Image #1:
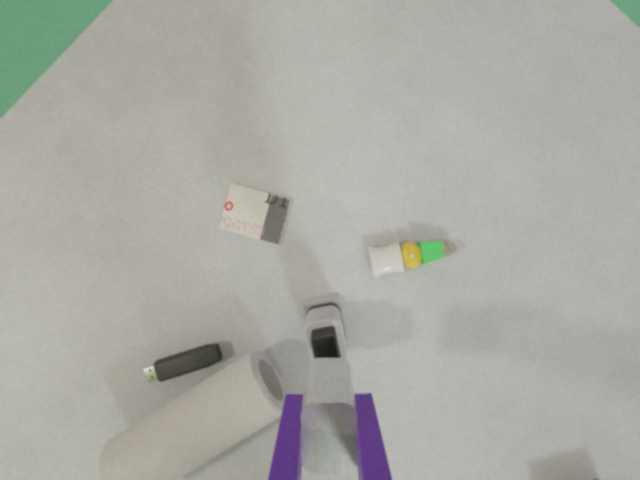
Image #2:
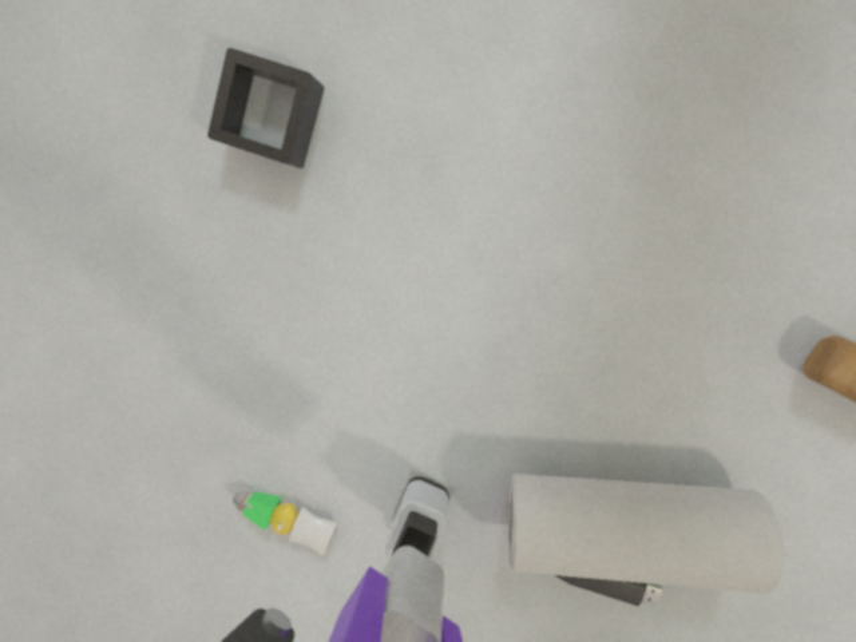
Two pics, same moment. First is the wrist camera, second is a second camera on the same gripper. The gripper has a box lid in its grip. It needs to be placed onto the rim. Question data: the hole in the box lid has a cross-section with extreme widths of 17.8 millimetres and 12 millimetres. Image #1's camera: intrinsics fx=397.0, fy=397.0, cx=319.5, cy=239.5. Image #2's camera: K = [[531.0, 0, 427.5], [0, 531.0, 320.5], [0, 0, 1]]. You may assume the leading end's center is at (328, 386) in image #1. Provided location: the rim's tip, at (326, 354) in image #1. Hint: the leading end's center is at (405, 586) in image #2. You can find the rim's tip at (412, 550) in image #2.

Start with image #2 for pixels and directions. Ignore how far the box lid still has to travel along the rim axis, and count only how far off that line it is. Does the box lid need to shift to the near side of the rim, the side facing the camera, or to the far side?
far
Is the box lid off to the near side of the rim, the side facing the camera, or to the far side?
near
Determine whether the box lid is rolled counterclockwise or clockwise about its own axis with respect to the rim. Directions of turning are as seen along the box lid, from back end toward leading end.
clockwise
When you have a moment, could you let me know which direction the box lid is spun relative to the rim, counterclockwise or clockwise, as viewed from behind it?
Clockwise
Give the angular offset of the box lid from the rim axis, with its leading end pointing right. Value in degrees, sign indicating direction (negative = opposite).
0
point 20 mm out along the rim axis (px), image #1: (326, 376)
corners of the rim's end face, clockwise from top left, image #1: (309, 337), (335, 333), (342, 370), (317, 375)
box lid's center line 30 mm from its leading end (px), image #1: (329, 437)
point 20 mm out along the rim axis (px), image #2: (406, 584)
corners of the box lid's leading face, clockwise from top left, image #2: (403, 539), (450, 572), (408, 633), (361, 601)
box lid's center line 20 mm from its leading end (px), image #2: (396, 632)
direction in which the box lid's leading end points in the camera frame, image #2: [0.07, -0.05, 1.00]
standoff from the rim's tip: 24.6 mm
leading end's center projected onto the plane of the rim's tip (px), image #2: (413, 545)
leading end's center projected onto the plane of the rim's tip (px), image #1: (328, 358)
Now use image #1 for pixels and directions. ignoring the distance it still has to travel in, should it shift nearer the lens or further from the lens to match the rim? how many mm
nearer the lens, 1.7 mm
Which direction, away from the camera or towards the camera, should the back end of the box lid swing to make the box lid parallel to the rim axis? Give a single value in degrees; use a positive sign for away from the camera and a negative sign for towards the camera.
0
